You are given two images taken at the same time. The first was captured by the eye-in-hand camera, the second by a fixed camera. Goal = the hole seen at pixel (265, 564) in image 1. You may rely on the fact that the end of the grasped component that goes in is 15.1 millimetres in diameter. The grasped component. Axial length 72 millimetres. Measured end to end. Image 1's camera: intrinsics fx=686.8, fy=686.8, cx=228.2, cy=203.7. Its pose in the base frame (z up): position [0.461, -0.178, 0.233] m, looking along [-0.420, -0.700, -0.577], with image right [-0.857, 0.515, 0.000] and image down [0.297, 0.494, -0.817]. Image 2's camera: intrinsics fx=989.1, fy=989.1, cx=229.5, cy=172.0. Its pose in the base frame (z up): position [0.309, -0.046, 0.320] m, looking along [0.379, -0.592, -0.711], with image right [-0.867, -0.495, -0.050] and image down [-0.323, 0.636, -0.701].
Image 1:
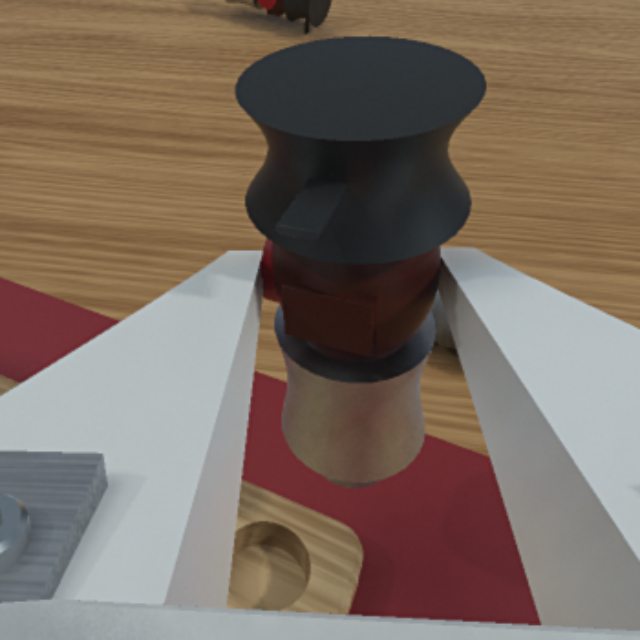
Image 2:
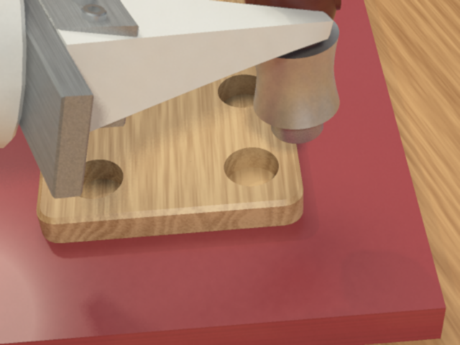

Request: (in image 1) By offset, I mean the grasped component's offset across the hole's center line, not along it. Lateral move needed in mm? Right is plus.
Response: -13.2 mm

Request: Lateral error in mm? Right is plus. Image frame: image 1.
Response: 13.2 mm

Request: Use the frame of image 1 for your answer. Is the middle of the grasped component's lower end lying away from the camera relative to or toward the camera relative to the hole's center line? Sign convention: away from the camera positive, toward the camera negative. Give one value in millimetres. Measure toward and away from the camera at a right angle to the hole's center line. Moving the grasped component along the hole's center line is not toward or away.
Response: 10.3

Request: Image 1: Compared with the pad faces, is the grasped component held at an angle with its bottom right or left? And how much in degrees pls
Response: 0°

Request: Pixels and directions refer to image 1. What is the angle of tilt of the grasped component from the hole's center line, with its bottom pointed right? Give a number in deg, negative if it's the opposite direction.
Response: 5
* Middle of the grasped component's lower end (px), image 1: (351, 452)
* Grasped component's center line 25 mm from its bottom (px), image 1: (353, 353)
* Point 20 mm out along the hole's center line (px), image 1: (269, 504)
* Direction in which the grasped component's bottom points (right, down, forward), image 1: [0.09, 0.83, 0.56]
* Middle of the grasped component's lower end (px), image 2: (297, 128)
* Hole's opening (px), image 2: (251, 166)
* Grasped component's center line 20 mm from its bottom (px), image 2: (294, 70)
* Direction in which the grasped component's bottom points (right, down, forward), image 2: [0.08, 0.76, 0.64]
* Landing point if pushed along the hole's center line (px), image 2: (297, 186)
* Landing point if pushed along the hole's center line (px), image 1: (339, 526)

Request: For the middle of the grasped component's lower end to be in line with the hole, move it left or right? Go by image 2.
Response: Left
